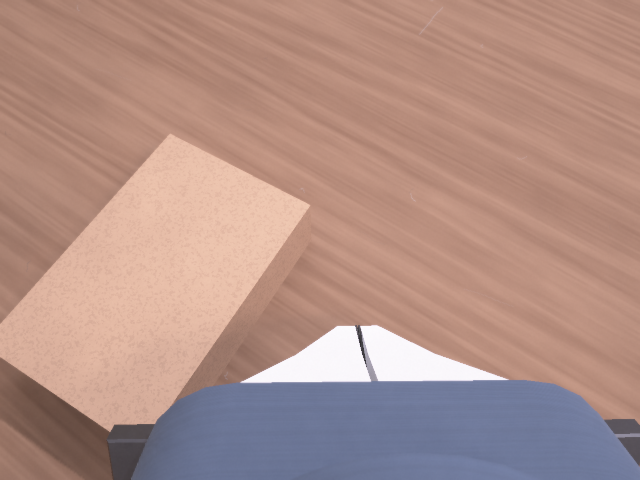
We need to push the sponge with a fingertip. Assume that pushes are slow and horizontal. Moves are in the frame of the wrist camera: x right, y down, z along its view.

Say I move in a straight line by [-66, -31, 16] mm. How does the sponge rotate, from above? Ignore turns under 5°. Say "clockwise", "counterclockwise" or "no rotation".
counterclockwise
